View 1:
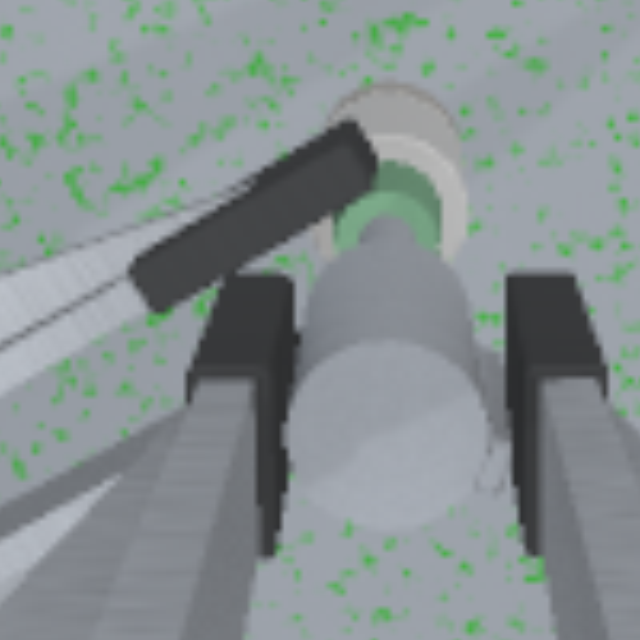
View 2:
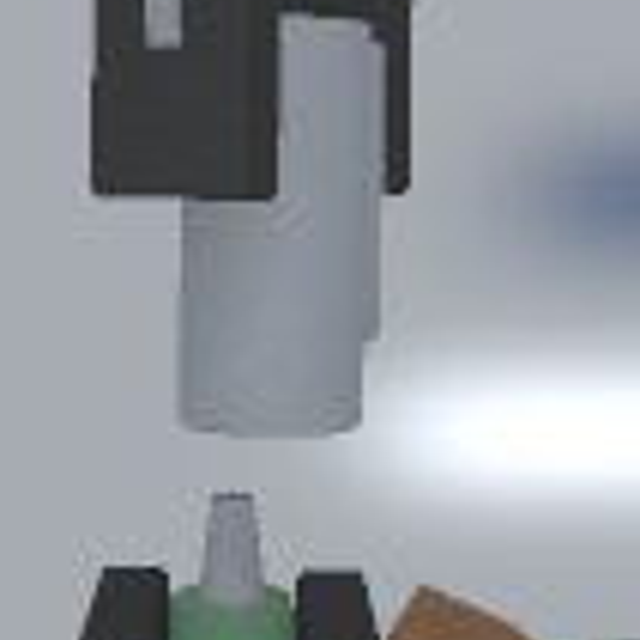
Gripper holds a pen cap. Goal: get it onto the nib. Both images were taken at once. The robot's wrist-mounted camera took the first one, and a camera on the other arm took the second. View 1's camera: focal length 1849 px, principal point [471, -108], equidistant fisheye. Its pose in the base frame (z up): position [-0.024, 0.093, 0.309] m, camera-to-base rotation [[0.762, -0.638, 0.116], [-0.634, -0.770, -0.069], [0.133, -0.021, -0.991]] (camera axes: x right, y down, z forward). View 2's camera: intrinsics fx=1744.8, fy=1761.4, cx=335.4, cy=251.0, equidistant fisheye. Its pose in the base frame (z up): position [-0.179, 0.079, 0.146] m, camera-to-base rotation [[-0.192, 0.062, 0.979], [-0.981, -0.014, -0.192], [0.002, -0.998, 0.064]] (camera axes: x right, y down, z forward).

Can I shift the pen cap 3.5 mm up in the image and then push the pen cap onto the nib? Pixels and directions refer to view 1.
Yes. It's already straight, so go ahead.
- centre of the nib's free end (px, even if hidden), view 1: [386, 264]
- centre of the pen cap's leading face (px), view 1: [387, 318]
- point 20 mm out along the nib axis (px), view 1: [384, 322]
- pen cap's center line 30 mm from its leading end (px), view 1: [387, 425]
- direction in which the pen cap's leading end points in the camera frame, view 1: [-0.04, -0.05, 1.00]
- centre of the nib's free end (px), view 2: [232, 496]
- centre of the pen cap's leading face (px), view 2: [270, 423]
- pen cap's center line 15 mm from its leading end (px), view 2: [273, 240]
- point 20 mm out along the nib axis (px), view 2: [235, 256]
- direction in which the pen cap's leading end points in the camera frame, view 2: [-0.02, 1.00, 0.05]
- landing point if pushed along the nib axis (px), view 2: [269, 500]
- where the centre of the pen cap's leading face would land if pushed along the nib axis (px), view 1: [388, 299]
